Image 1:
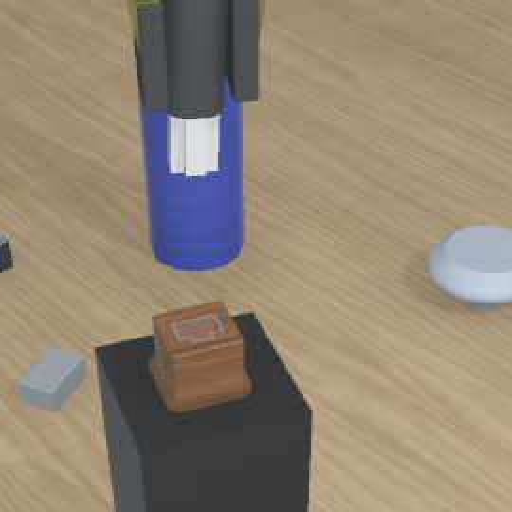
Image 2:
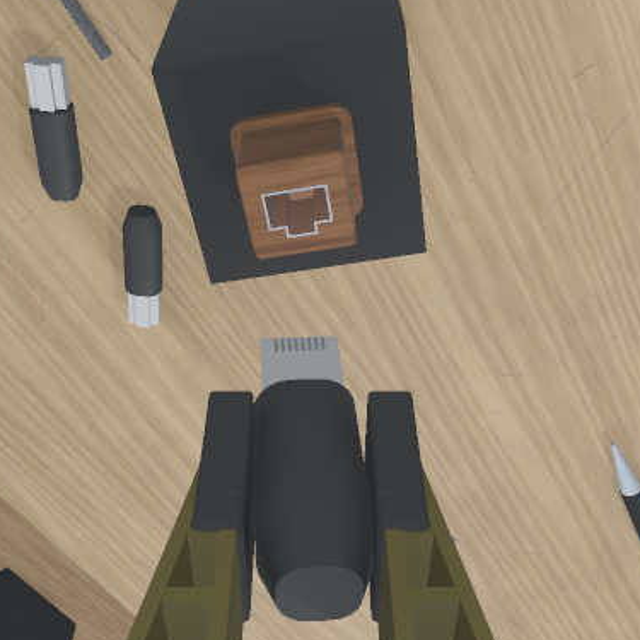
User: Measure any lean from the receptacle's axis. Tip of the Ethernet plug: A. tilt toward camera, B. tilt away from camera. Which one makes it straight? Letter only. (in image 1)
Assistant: B
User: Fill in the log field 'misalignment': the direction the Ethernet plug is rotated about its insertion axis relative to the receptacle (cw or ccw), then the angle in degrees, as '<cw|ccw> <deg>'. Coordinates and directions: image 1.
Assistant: cw 10
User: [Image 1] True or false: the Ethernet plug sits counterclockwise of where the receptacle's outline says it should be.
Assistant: False.
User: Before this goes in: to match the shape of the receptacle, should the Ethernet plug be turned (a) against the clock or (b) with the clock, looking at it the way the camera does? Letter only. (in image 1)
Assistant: a
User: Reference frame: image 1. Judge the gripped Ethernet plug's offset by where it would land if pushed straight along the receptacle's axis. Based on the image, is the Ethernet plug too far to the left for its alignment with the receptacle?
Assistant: No
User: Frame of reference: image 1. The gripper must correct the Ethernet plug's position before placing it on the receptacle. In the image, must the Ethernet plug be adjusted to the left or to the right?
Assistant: To the left
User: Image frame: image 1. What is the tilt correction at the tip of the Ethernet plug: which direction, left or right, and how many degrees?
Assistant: Right, 3°
